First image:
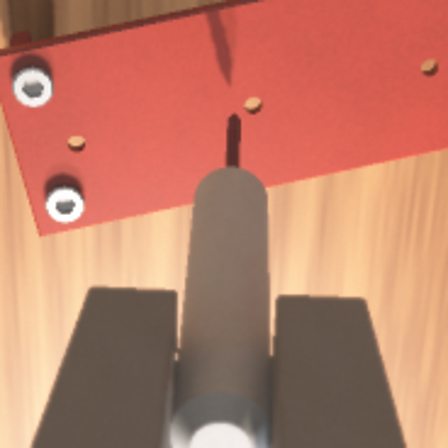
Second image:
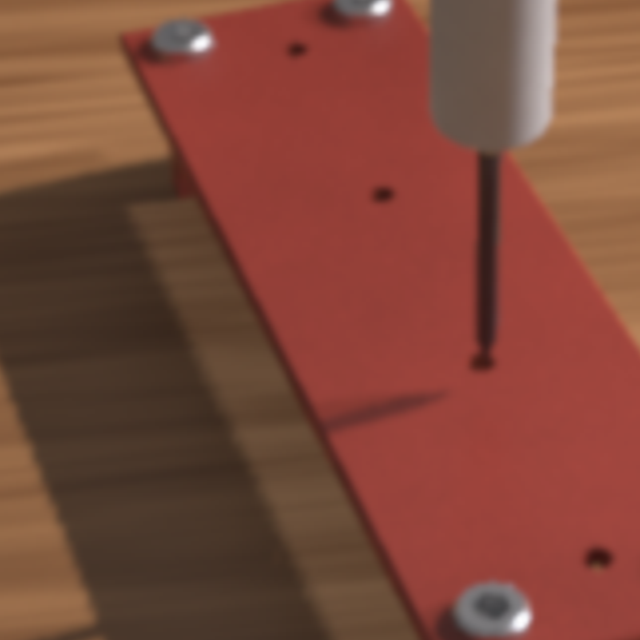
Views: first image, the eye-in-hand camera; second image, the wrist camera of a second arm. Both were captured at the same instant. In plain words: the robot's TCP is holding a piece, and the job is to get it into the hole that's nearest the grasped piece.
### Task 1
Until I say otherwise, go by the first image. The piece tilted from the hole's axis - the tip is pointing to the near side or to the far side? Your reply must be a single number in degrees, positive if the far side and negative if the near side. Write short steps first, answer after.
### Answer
Tip at (234, 113)
50 mm back along its center line: (227, 283)
If it were straight, that would be at (293, 284)
The difference has a component of 20.3 px to the near side
At about 7.53 px/mm, that's 20.3 / 7.53 = 2.7 mm
Its back end leans asin(2.7 / 50) = 3° that way, so its tip points to the far side
=> 3
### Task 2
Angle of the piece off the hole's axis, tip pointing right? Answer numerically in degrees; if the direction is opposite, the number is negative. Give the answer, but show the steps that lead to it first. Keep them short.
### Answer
Tip at (234, 113)
50 mm back along its center line: (227, 283)
If it were straight, that would be at (293, 284)
The difference has a component of 61.5 px left
At about 8.86 px/mm, that's 61.5 / 8.86 = 6.9 mm
Its back end leans asin(6.9 / 50) = 8° that way, so its tip points right
=> 8
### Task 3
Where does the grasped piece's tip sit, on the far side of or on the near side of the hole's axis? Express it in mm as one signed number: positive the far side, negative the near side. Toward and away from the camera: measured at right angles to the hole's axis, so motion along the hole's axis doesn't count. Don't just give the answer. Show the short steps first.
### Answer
The first image: tip at (234, 113), hole at (253, 106)
The second image: tip at (485, 360), hole at (480, 362)
Let g be the gap along the axis, d the offset away from the first image's camera, and s the offset to the right in the first image
s ≈ -3.1 mm
In the first image it looks 0.0 mm out along the axis: 0.41 g + 0.91 d + 0.02 s = 0.0
In the second image it looks 0.2 mm out along the axis: 0.78 g + 0.31 d + 0.55 s = 0.2
Solving: g = 2.9 mm, d = -1.3 mm
=> -1.3
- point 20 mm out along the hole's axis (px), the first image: (275, 161)
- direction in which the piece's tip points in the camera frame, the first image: [0.03, -0.47, 0.88]
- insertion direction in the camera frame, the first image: [-0.11, -0.47, 0.87]
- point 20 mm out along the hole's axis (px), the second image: (478, 177)
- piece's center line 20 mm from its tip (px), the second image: (488, 194)
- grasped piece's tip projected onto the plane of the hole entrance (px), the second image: (486, 385)
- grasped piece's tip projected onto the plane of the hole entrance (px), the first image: (232, 106)
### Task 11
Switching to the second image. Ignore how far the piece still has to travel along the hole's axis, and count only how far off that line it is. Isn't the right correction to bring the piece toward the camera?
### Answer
No
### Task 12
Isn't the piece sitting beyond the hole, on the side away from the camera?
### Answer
No
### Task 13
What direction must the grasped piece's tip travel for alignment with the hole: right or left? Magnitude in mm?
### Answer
left, 0.4 mm
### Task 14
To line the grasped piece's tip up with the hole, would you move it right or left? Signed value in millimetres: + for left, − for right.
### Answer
0.4
